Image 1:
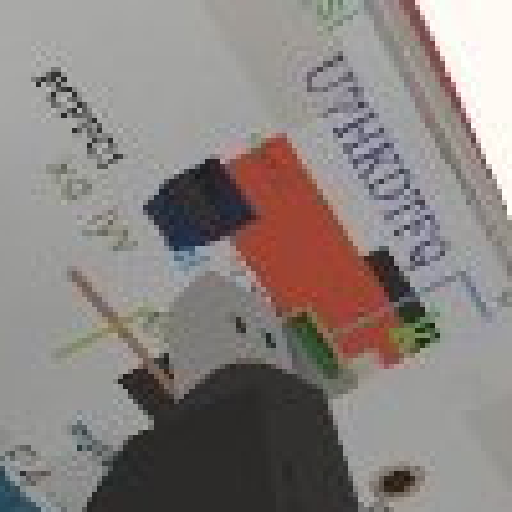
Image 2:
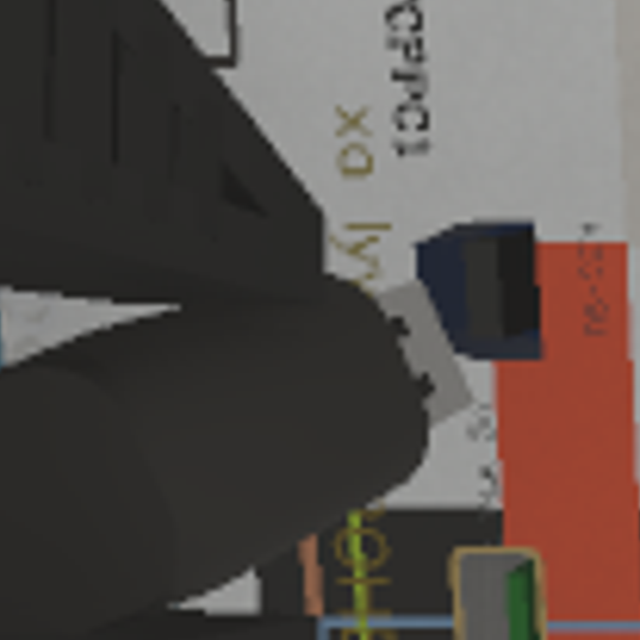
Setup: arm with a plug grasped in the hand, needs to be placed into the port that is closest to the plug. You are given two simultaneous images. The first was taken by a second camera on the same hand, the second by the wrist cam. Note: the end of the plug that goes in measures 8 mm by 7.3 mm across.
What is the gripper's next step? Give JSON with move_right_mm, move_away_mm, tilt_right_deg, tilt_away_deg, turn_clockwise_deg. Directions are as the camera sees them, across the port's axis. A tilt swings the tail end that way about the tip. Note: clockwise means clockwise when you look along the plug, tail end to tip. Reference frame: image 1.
{"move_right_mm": 0.9, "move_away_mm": -4.0, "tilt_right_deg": -1, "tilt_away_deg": -2, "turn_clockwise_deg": 20}

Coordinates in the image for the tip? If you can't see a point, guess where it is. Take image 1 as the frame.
(212, 310)

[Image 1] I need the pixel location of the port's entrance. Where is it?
(198, 208)

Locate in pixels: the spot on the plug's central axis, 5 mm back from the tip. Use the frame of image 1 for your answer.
(223, 352)

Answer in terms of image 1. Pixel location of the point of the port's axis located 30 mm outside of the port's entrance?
(261, 465)

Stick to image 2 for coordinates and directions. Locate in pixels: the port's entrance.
(478, 291)

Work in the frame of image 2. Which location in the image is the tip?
(397, 362)

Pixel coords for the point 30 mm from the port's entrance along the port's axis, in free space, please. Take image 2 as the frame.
(254, 342)

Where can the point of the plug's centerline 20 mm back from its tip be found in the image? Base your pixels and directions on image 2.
(238, 426)

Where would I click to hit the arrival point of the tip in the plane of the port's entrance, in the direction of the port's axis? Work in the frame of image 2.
(451, 346)

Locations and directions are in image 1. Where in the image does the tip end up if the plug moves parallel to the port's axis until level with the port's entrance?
(196, 244)

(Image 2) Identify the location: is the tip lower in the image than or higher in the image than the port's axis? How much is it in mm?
3 mm lower

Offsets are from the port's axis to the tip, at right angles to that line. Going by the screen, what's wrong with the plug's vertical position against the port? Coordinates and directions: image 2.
It's low
